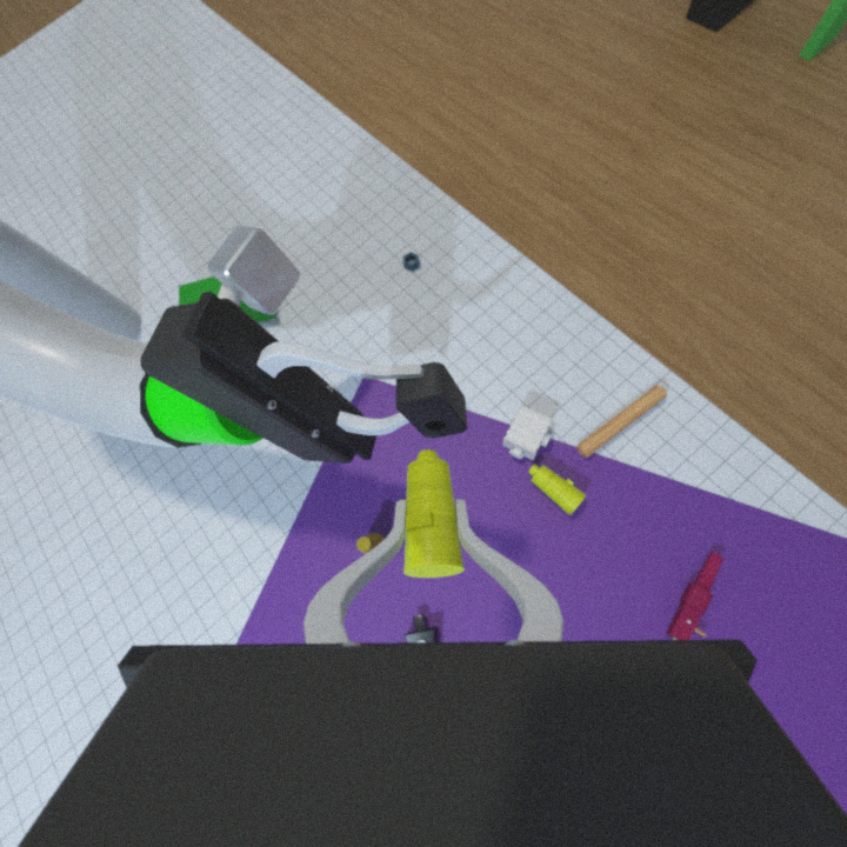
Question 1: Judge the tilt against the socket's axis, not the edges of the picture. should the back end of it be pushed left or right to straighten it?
left
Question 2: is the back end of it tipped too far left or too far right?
right
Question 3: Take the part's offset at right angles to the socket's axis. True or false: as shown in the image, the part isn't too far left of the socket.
False
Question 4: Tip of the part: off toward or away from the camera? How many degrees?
Away, 4.1°
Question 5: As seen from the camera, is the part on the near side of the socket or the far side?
near
